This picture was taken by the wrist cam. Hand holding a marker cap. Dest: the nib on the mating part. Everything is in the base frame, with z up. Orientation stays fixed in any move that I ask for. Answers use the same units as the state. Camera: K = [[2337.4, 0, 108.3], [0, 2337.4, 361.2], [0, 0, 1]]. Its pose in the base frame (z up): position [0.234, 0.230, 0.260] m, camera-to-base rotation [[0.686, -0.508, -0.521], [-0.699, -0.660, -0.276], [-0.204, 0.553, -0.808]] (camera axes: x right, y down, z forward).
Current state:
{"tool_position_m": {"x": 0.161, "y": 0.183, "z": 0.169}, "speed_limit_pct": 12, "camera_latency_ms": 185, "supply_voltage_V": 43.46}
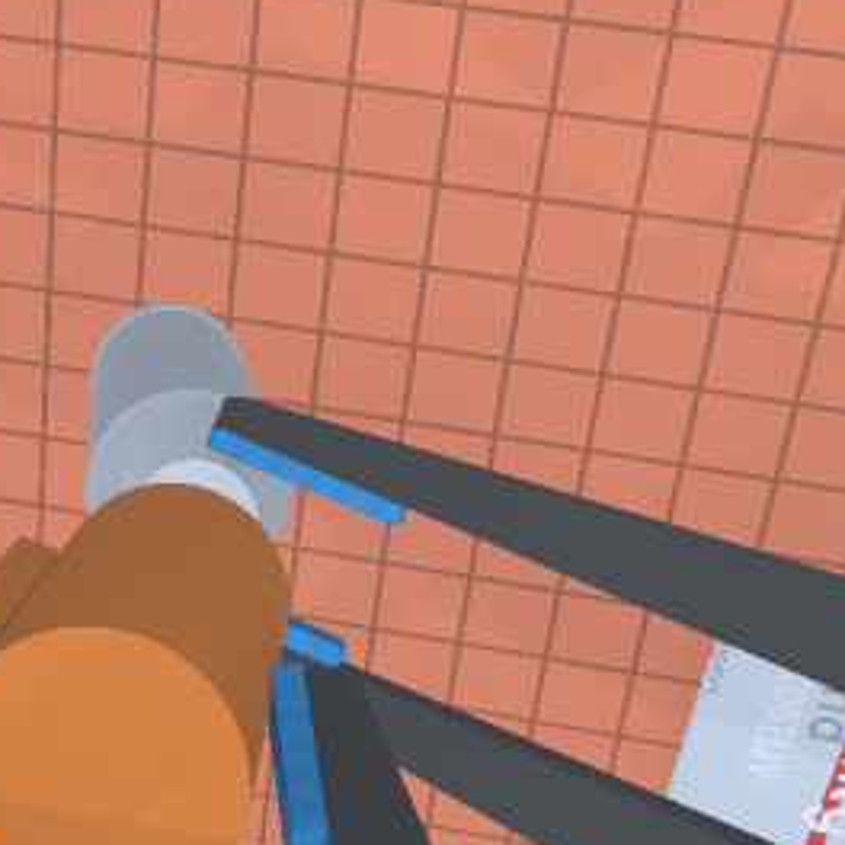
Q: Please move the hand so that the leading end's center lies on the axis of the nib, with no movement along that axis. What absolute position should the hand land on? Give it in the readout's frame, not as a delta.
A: {"x": 0.162, "y": 0.180, "z": 0.169}
